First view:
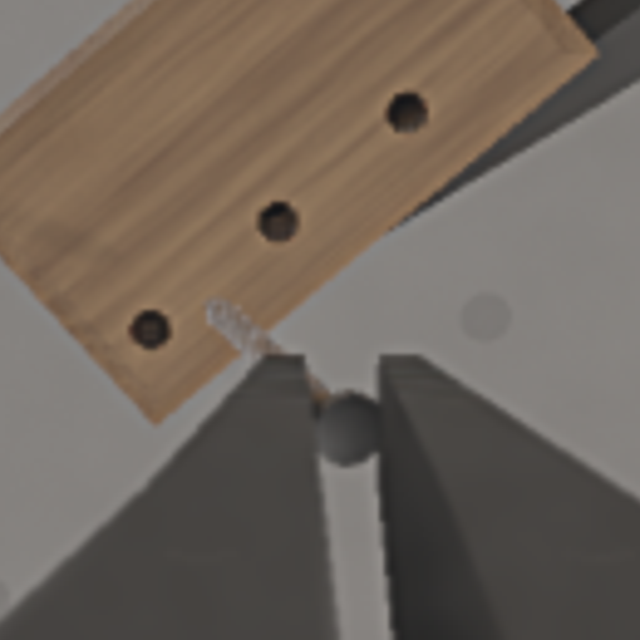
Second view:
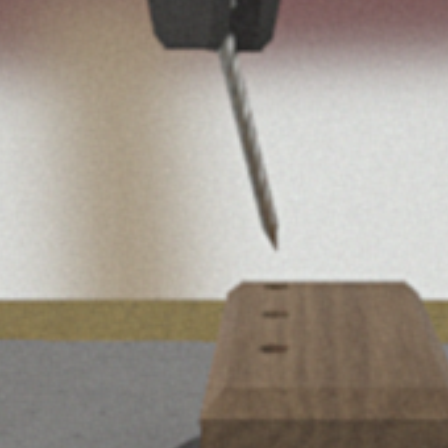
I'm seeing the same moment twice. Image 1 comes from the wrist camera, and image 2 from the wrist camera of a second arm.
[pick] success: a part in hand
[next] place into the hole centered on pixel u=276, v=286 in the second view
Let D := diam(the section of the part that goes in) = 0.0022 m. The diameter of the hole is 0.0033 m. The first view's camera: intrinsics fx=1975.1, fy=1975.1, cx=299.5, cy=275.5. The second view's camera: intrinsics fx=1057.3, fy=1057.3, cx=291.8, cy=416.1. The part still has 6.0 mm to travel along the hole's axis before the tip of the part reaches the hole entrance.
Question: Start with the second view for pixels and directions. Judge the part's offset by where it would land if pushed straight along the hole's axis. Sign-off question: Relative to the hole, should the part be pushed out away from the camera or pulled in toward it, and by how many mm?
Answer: Out away from the camera, 6 mm
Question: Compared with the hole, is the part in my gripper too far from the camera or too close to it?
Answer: It's too close to the camera.
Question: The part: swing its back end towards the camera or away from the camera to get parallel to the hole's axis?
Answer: away
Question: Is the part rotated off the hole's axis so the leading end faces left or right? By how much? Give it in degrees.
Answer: right, 13 deg
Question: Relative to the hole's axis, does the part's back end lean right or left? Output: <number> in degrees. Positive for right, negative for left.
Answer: -13
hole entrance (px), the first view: (150, 330)
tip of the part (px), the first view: (207, 301)
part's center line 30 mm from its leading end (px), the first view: (348, 429)
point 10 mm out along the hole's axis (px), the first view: (150, 362)
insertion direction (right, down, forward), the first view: [-0.07, -0.22, 0.97]
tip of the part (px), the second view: (276, 250)
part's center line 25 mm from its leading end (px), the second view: (226, 48)
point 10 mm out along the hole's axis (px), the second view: (276, 210)
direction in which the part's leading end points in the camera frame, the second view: [0.22, 0.83, 0.51]
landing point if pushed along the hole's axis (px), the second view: (276, 297)
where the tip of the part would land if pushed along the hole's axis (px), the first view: (204, 283)
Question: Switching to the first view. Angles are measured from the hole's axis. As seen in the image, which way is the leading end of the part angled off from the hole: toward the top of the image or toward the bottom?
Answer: top
